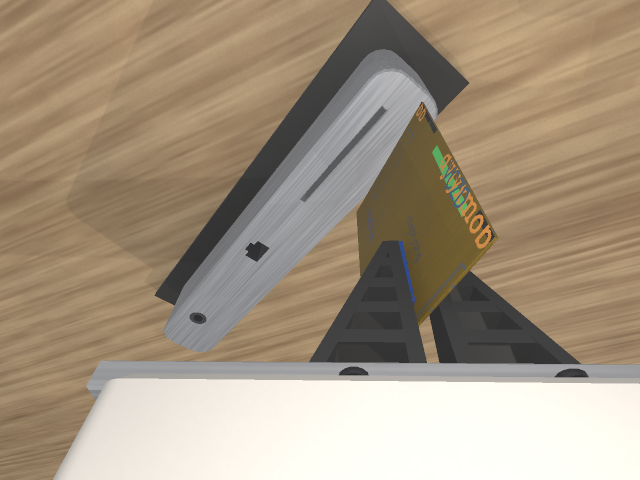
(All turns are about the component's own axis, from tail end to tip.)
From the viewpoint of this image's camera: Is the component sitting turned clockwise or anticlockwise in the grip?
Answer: clockwise
